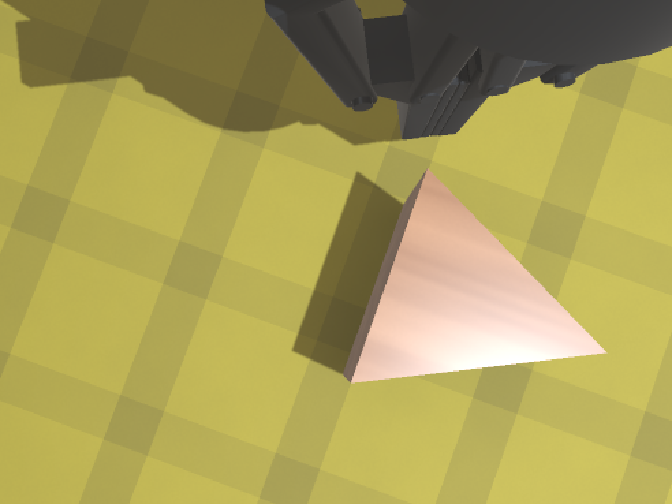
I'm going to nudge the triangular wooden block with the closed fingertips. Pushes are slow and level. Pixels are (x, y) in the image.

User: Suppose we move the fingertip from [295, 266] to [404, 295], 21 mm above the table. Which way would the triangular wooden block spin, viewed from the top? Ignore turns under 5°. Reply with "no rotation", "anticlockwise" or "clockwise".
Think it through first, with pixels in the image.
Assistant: In the image, it goes mostly right.
The center of mass is at [444, 305].
The push's line passes through the center of mass.
Pushing right, through the center of mass, slides it with almost no turn.
Answer: no rotation
